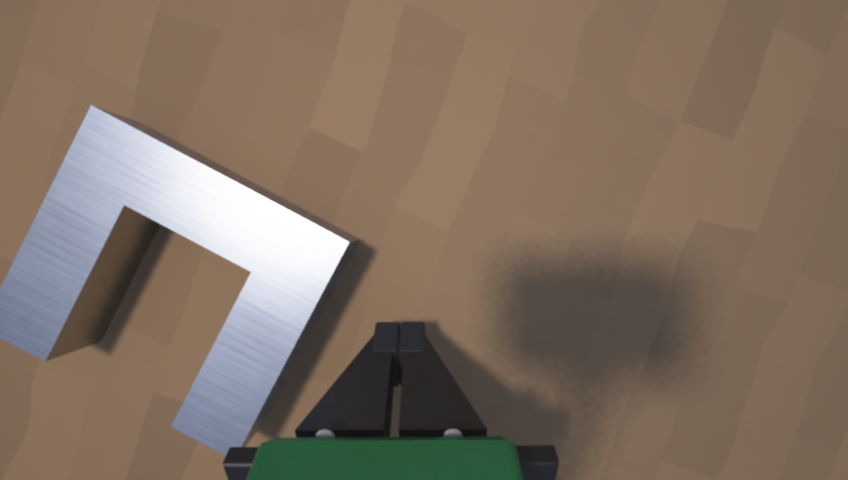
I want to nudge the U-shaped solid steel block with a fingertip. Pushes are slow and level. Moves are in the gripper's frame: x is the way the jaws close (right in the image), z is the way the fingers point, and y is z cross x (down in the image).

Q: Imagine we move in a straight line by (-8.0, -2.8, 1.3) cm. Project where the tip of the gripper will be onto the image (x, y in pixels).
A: (198, 263)

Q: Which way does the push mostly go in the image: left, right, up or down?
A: left

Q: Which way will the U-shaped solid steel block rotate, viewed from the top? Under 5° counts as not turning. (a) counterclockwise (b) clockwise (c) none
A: c
